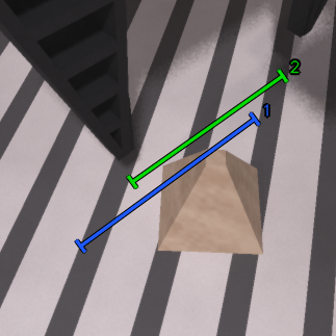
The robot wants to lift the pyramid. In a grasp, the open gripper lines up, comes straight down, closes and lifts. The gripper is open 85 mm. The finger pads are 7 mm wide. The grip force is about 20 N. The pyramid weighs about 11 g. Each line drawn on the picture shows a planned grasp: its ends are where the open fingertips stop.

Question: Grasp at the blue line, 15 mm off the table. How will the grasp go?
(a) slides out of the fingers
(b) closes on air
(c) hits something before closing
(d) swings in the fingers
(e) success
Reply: a
